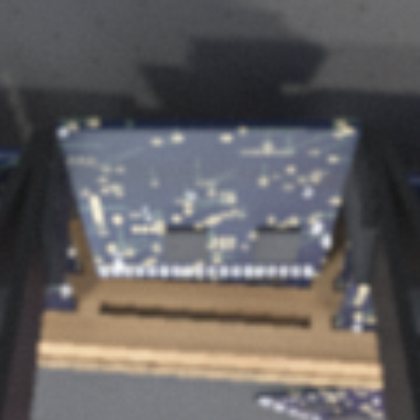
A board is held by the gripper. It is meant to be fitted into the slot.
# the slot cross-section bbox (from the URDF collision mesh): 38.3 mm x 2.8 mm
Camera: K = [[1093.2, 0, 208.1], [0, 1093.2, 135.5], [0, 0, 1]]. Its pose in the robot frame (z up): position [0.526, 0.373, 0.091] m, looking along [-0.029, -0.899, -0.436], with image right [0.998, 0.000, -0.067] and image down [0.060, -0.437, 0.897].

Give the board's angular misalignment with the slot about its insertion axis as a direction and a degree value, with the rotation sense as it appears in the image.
anticlockwise 4 deg
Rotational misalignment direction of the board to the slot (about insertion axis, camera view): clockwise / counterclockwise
counterclockwise
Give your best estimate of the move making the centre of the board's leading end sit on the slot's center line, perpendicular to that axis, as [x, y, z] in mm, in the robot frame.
[-0.5, 0.0, 3.1]
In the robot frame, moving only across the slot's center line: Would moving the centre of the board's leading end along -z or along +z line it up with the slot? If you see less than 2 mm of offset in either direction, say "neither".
+z
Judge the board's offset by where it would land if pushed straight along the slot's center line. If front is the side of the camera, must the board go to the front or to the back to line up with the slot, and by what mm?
To the front, 3 mm.
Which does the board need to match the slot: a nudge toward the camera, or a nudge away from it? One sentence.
It needs a nudge toward the camera.
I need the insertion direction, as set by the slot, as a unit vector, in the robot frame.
[0.00, -1.00, 0.00]
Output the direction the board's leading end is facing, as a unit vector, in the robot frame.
[0.00, -1.00, 0.00]
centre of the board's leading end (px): x=208, y=271
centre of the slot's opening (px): x=204, y=314
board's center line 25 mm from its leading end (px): x=208, y=216
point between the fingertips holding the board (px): x=208, y=156
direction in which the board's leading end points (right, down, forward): [0.00, 0.44, 0.90]
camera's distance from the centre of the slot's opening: 19.9 cm
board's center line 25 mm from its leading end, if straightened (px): x=208, y=216
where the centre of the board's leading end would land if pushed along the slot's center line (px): x=208, y=297
